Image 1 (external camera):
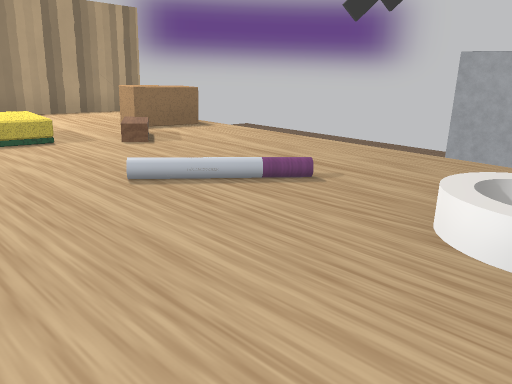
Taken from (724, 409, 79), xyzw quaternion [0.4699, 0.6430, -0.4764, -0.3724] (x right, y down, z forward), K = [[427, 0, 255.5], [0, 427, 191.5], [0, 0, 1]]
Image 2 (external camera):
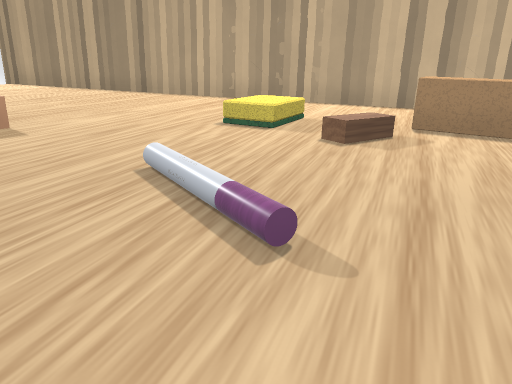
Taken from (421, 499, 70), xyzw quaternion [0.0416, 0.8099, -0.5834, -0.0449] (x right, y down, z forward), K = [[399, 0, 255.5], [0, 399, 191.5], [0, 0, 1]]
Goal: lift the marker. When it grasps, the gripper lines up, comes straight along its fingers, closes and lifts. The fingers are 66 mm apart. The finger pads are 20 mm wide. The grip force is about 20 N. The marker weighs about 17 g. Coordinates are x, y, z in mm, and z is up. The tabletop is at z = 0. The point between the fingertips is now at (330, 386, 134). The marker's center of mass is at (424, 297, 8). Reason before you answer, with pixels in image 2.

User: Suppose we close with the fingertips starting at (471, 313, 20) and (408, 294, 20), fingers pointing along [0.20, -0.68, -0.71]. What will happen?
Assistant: Open fingertips: (98, 168) and (232, 157)
Their height above the table: 20 mm
Way in: clear.
The fingers overlap it by 4 mm from their tips.
They meet a corner or a slope.
That's too steep for friction to hold.
Answer: It slips out as the fingers close.
